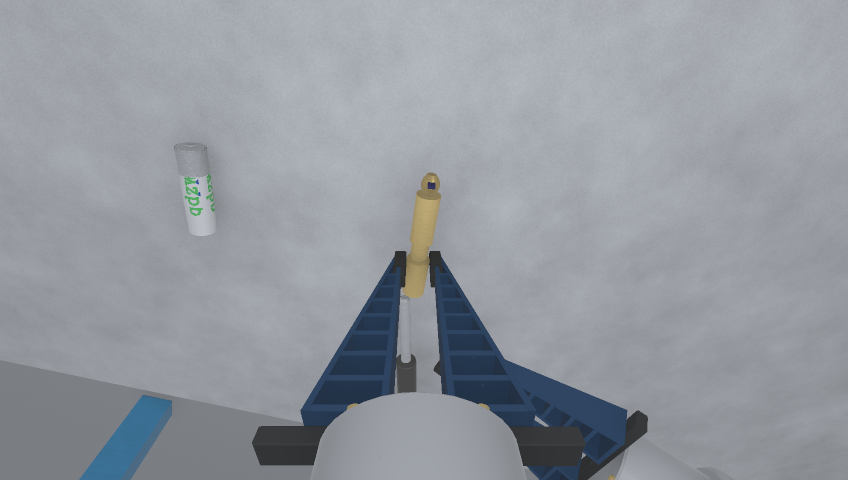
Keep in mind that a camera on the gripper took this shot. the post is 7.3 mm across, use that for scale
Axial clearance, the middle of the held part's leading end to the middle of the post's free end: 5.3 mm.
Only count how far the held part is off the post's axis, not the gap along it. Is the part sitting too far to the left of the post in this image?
No

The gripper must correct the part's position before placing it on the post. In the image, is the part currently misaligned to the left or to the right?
To the right

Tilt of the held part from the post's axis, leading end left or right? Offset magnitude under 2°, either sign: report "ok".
left

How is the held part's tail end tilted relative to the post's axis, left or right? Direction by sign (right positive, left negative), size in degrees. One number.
+7.6
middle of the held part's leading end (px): (413, 290)
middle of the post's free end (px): (404, 297)
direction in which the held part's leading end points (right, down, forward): [-0.13, 0.83, 0.54]
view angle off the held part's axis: 49.3°
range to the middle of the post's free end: 22.0 cm
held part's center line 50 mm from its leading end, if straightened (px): (412, 220)
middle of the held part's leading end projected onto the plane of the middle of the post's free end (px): (413, 297)
